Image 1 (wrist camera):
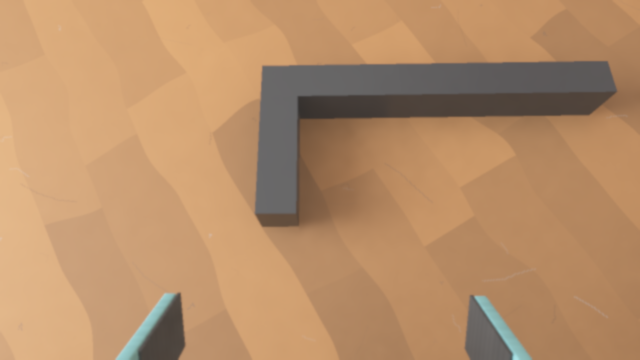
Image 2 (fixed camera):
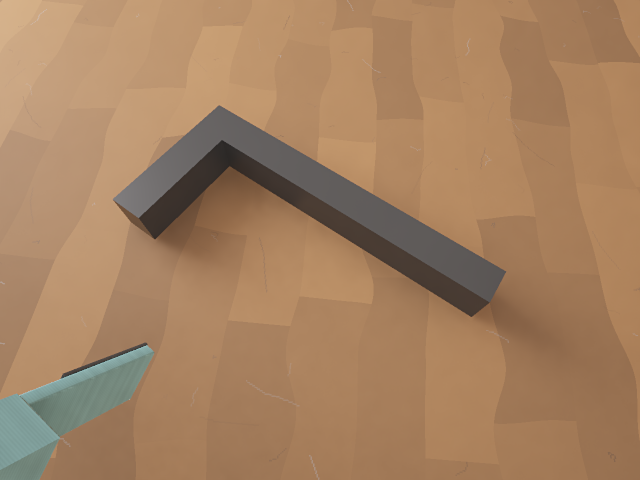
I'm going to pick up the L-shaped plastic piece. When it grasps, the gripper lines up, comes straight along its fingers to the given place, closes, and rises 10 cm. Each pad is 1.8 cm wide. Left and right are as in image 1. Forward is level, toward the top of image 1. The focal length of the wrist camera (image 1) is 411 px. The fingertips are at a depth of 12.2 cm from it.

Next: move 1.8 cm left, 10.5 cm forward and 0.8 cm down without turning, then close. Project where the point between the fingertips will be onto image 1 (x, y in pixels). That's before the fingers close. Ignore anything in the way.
(278, 49)

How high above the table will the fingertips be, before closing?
3.3 cm

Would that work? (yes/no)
no

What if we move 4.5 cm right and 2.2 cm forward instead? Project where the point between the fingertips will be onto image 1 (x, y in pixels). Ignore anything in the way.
(466, 246)

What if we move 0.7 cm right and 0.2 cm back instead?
(348, 326)
